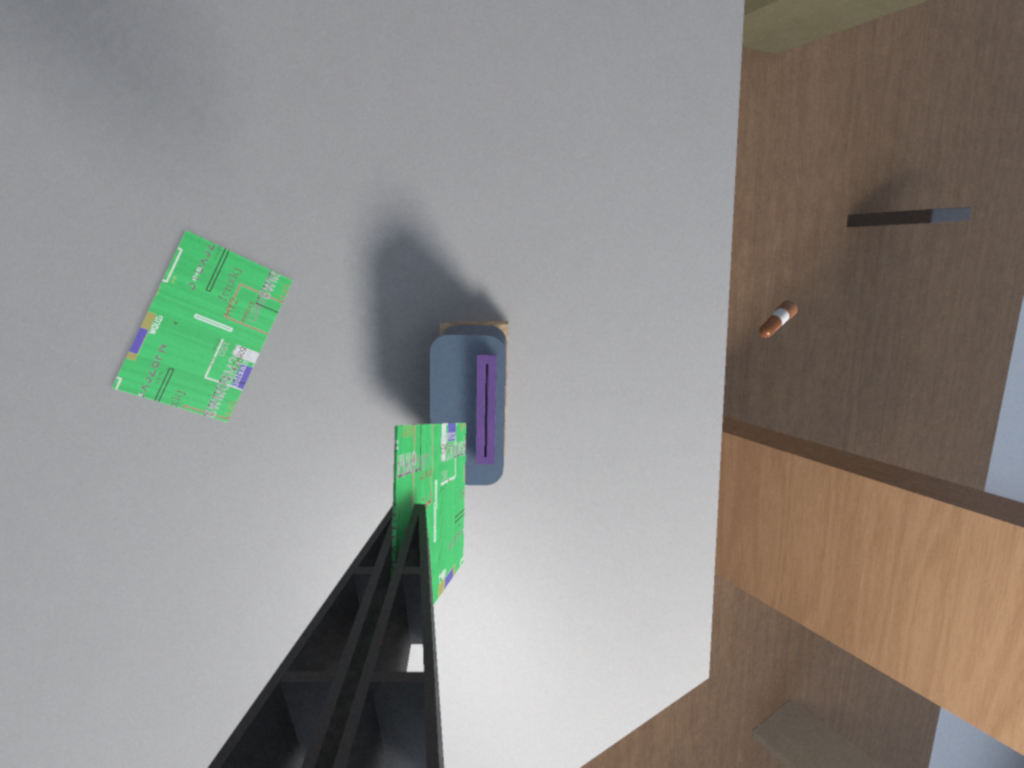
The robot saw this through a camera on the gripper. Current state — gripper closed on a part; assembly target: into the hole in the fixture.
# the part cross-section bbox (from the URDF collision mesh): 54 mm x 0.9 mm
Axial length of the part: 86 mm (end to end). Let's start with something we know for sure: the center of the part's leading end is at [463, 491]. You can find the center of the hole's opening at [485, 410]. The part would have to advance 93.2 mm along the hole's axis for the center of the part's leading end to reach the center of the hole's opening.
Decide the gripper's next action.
Swing the part's back end 9° right and 15° to the far side, pivoting on its tip. Shift the part 3.5 mm right and 8.0 mm to the near side. Then guide it straight in.
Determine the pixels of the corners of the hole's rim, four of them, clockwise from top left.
[485, 365], [487, 365], [486, 454], [484, 454]
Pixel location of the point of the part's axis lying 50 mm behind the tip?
[432, 515]
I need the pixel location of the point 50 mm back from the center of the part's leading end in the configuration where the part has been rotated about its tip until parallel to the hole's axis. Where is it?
[449, 561]
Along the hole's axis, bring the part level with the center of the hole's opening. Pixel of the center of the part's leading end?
[477, 423]
